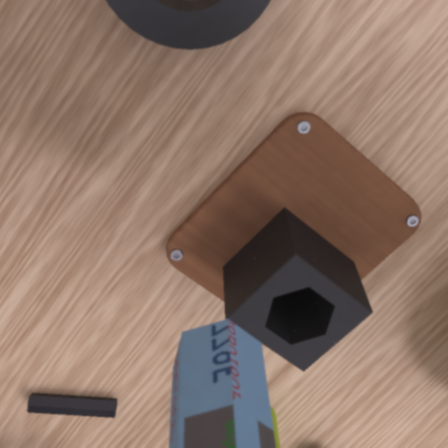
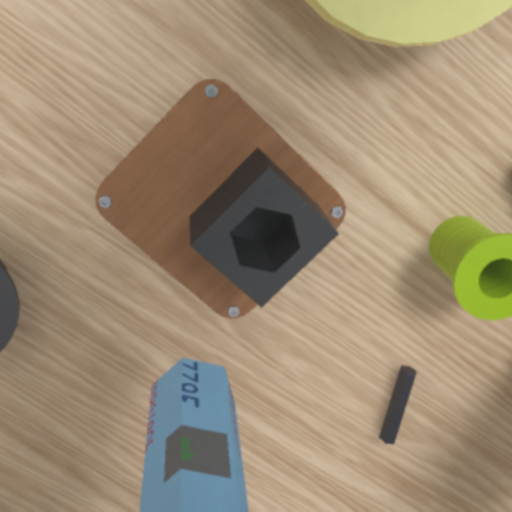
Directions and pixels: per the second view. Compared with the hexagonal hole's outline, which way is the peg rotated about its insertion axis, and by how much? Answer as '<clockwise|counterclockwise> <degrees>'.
clockwise 2
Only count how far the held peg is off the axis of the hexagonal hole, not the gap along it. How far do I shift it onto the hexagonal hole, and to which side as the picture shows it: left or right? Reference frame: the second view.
28.5 mm to the right
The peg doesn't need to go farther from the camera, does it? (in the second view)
No, it doesn't.
